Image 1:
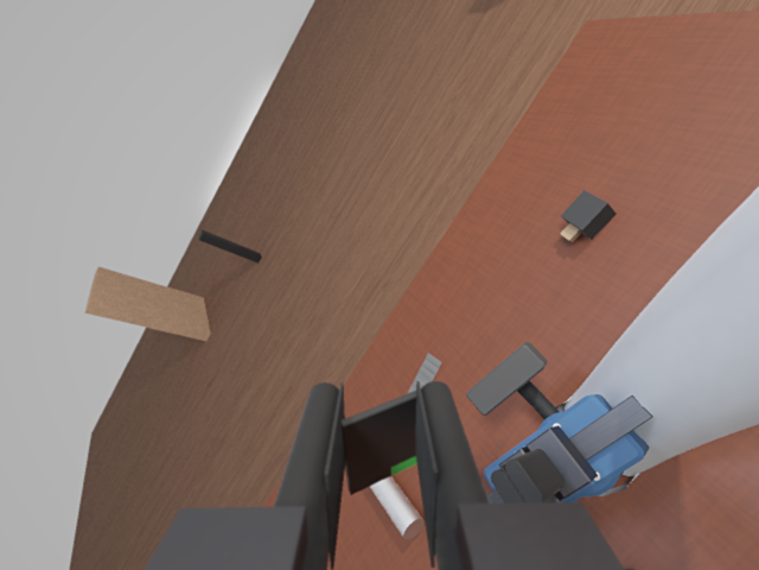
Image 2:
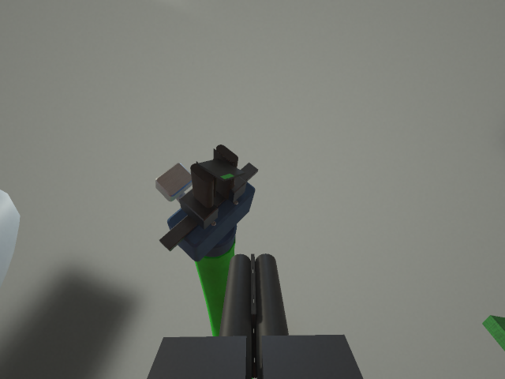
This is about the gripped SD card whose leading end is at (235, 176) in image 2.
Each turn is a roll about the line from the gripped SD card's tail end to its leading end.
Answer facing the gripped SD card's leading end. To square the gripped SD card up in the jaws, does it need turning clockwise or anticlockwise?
anticlockwise
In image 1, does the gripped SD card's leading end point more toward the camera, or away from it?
away
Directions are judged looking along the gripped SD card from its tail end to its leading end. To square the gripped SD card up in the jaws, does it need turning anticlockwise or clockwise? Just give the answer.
clockwise
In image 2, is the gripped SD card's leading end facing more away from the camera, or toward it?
toward
